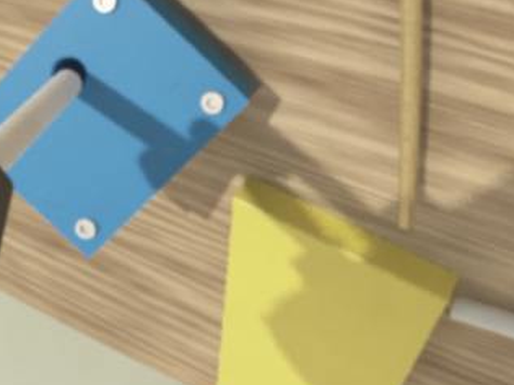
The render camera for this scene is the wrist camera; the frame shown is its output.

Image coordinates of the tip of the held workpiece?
(67, 83)

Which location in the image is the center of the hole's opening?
(69, 74)

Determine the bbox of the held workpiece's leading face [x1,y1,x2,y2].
[53, 69, 81, 97]

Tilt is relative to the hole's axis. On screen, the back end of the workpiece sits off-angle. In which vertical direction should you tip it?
Up

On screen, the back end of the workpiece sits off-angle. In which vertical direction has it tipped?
Down

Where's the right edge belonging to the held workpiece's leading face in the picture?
(81, 84)

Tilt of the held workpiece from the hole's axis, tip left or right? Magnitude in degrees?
right, 2.0°

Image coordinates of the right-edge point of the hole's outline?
(86, 75)

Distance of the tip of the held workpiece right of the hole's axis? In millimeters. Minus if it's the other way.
0.6

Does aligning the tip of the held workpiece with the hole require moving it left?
yes

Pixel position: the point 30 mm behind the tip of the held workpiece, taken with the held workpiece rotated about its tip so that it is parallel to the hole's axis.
(26, 117)

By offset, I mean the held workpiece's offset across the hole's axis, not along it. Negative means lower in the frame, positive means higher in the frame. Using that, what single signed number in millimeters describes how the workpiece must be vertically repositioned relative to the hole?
+1.0 mm

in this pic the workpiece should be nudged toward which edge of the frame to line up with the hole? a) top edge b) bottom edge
a

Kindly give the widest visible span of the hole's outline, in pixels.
34 px

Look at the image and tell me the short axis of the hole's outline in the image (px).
32 px

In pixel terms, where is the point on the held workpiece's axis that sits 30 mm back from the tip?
(21, 129)
